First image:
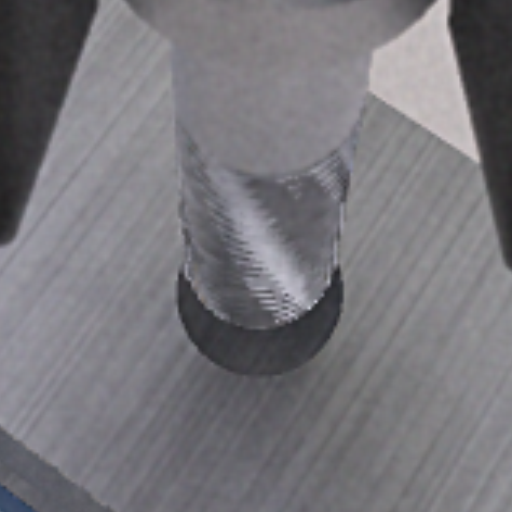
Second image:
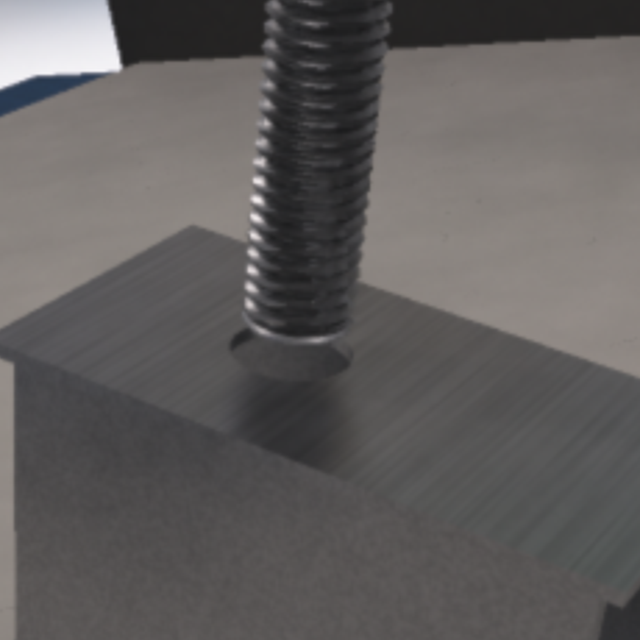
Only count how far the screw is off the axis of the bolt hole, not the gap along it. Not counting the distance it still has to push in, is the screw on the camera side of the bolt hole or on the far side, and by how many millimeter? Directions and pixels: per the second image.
On the camera side, 2.2 mm.
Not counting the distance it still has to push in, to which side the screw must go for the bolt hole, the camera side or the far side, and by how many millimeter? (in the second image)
To the far side, 2.2 mm.
